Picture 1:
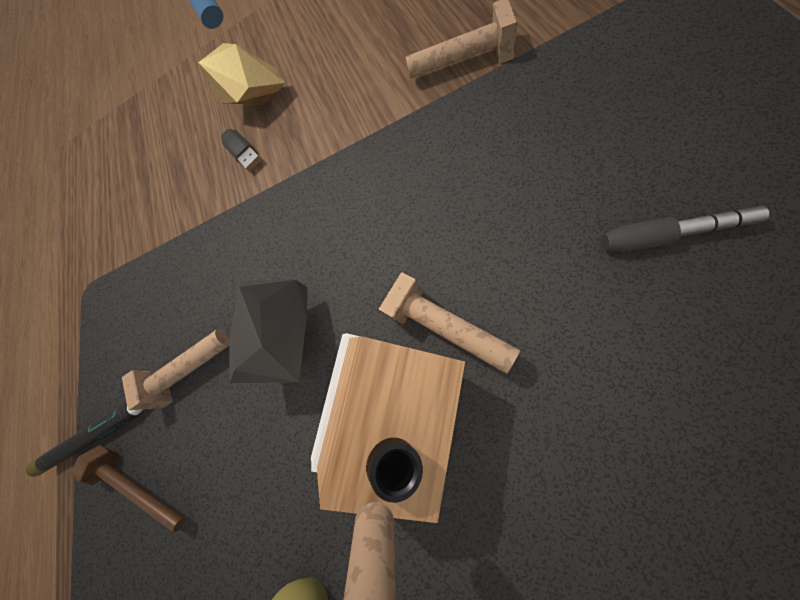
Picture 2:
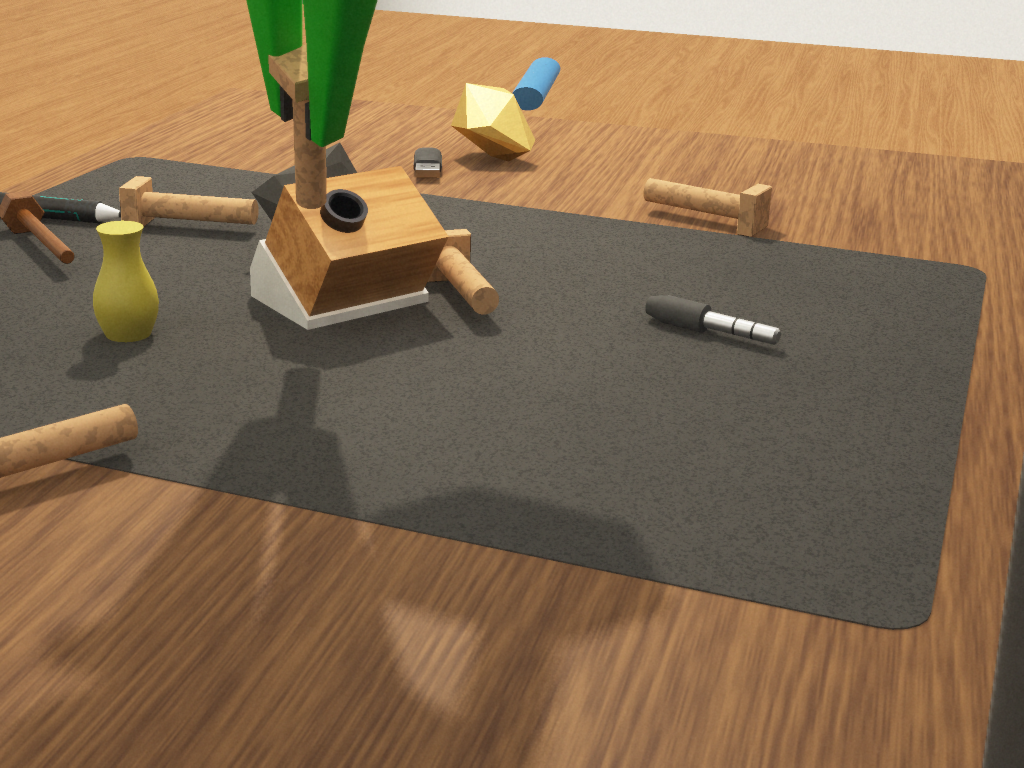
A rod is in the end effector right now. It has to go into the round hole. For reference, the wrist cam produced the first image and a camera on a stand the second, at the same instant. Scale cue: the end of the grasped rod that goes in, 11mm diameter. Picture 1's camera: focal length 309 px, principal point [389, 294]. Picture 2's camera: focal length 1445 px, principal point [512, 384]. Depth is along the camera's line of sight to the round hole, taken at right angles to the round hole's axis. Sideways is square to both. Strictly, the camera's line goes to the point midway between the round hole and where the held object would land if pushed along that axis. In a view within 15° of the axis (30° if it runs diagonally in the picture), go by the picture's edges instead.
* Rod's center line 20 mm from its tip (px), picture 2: [310, 154]
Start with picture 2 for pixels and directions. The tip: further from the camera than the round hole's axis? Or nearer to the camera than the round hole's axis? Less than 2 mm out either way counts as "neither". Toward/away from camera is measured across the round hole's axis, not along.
Nearer
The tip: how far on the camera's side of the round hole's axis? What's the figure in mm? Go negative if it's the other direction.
5.6
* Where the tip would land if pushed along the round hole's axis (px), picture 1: [373, 518]
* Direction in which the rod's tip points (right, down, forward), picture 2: [-0.08, 0.70, 0.71]
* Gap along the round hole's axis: 1.7 mm
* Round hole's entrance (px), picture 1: [396, 472]
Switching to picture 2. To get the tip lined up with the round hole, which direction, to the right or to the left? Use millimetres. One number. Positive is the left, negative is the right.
-12.5
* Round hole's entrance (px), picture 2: [346, 205]
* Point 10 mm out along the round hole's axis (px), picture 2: [353, 186]
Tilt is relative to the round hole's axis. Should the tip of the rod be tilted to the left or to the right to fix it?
The tip should be tilted to the left.
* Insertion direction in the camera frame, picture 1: [-0.26, 0.15, 0.96]
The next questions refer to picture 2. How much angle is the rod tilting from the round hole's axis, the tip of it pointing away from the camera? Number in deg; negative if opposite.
-2
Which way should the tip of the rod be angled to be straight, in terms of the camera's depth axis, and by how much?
Away from the camera, 2°
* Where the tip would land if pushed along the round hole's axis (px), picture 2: [310, 202]
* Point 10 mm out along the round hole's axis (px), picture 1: [407, 487]
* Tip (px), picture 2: [311, 199]
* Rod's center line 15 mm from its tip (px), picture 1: [372, 568]
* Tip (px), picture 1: [374, 522]
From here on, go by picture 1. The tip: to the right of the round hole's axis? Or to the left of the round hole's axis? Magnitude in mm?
11.8 mm left
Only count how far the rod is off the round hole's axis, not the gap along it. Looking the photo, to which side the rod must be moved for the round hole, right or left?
Right
